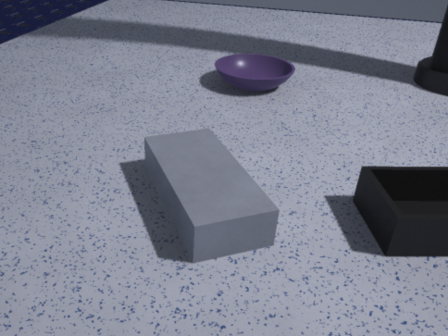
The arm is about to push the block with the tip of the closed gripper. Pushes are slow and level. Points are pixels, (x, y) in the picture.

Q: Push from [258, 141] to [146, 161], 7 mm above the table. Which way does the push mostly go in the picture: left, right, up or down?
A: left

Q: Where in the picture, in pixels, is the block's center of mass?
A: [202, 185]

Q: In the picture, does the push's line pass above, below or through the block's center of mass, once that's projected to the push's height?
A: Above it

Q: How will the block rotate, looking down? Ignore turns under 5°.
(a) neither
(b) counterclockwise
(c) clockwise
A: b
